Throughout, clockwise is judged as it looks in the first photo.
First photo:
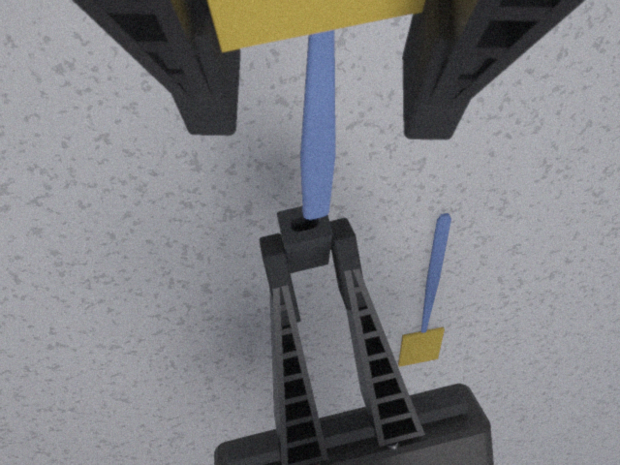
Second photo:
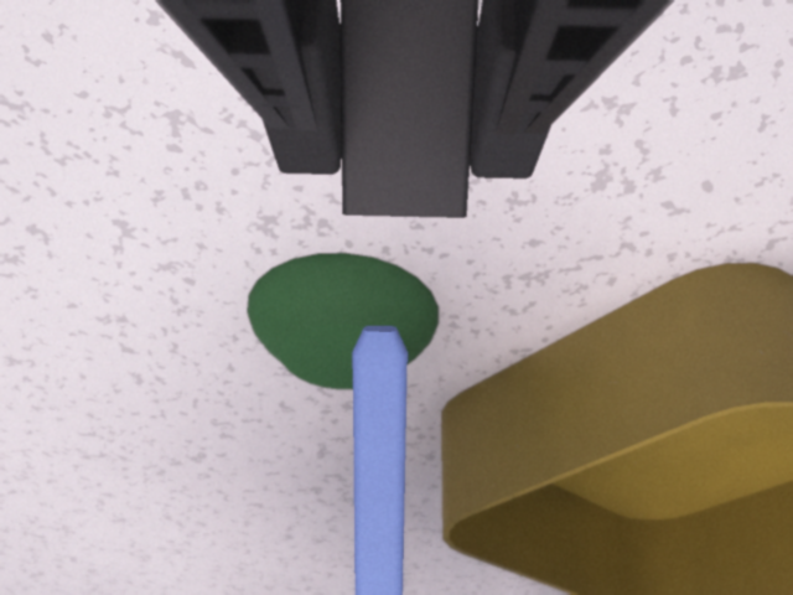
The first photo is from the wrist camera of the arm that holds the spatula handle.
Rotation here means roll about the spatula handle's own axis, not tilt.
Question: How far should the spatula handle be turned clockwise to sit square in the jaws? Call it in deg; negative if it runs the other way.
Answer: +14
